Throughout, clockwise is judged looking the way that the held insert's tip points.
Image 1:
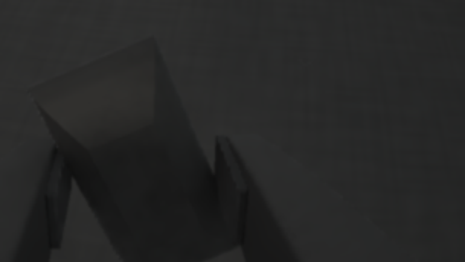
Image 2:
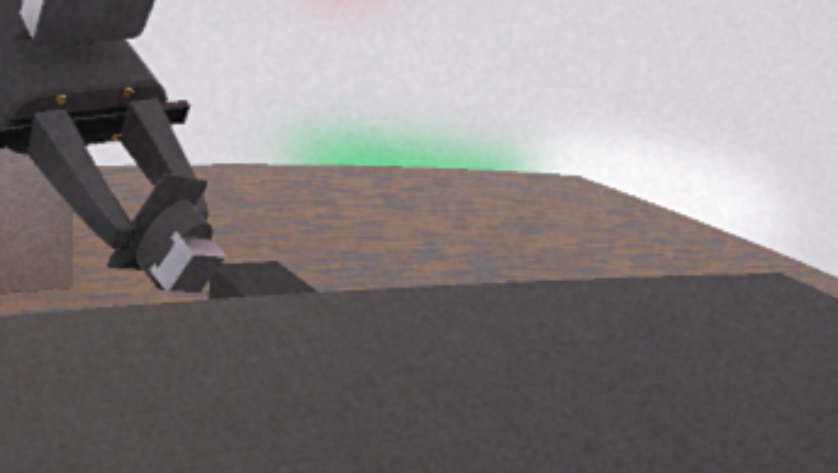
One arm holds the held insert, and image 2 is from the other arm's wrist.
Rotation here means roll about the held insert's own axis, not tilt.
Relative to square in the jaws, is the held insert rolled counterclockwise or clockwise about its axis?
counterclockwise
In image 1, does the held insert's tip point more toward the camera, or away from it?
away
